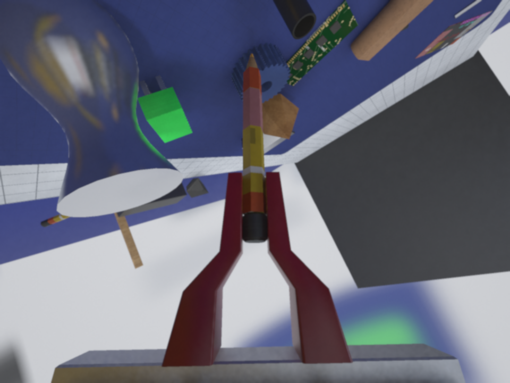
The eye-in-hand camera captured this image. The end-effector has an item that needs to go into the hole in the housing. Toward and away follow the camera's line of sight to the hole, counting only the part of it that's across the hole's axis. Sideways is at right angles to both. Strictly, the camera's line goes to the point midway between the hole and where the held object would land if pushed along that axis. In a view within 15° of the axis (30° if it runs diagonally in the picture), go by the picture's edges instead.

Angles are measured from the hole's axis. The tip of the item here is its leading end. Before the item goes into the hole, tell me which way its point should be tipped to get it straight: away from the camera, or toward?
Toward
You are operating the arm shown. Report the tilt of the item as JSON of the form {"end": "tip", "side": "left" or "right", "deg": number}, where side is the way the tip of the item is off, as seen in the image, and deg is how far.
{"end": "tip", "side": "right", "deg": 13}
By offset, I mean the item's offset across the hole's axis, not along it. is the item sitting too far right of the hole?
no
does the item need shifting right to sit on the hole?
yes
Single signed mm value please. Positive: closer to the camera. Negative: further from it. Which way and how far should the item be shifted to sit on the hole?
-17
